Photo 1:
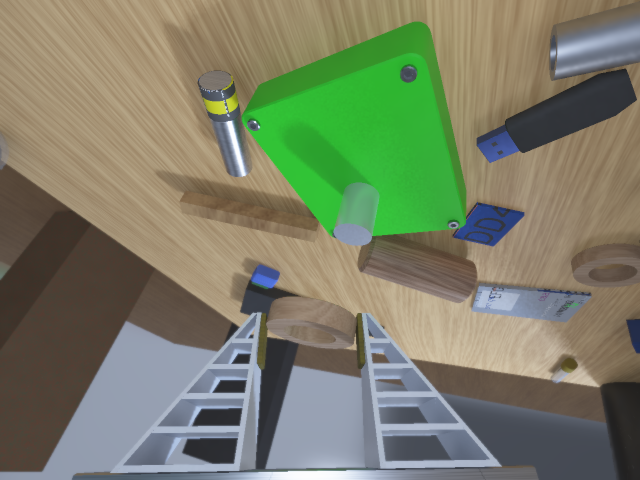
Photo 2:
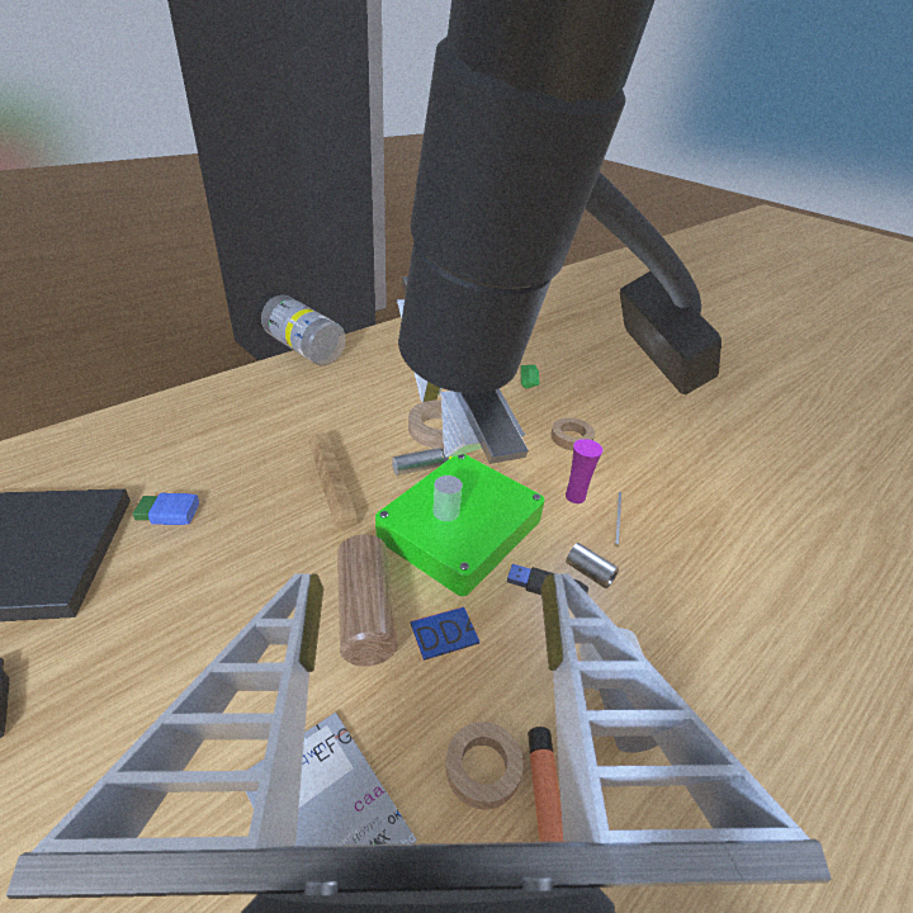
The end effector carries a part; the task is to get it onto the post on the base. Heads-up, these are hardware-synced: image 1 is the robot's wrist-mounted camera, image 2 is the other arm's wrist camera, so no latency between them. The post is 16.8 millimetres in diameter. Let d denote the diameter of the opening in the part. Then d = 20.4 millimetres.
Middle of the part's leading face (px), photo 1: (313, 314)
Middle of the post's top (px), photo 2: (448, 484)
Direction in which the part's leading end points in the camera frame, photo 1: [0.18, -0.84, 0.50]
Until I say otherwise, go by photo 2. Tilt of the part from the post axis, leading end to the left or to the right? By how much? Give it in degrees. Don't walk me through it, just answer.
1° left
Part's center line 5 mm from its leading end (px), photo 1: (311, 326)
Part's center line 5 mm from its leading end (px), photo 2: (438, 422)
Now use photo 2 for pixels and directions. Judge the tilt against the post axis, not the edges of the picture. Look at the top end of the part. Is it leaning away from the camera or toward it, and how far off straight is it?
Toward the camera, 2 degrees
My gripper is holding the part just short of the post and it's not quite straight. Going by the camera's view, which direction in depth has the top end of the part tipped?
Toward the camera
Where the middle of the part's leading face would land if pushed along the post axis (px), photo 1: (333, 237)
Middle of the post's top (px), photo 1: (352, 235)
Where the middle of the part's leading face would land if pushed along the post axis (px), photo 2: (435, 477)
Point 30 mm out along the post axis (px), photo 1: (338, 298)
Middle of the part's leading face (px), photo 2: (438, 429)
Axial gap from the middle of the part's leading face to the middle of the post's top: 36.4 mm
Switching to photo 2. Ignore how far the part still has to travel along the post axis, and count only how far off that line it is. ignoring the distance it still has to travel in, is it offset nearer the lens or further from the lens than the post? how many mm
further from the lens, 5.3 mm
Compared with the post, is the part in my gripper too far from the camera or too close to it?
It's too far from the camera.
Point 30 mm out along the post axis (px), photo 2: (451, 445)
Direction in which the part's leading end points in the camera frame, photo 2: [-0.08, 0.75, 0.65]
